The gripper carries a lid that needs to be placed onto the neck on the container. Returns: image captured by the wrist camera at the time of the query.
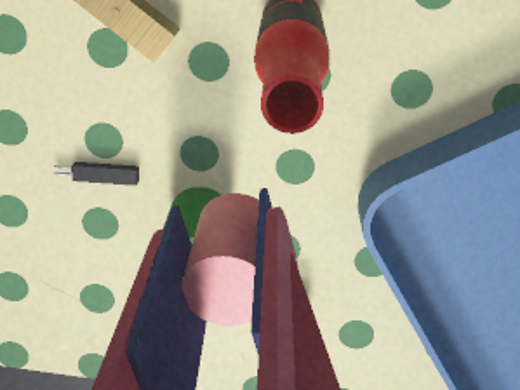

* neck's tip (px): (292, 105)
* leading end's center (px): (237, 225)
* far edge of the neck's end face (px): (289, 134)
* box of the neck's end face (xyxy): [260, 75, 323, 134]
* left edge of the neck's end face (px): (260, 102)
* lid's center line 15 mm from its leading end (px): (229, 274)
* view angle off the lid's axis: 38°
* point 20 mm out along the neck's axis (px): (292, 147)
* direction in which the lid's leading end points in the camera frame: [0.08, -0.42, 0.90]
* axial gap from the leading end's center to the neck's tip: 4 mm
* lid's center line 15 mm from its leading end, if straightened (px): (231, 268)
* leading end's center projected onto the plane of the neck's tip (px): (239, 215)
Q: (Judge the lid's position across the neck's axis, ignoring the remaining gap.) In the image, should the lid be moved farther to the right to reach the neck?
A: Yes
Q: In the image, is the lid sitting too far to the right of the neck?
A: No
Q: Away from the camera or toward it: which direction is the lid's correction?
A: Toward the camera.
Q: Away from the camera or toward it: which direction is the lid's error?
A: Away from the camera.
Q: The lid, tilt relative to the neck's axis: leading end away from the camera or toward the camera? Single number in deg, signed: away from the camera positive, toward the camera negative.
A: -5
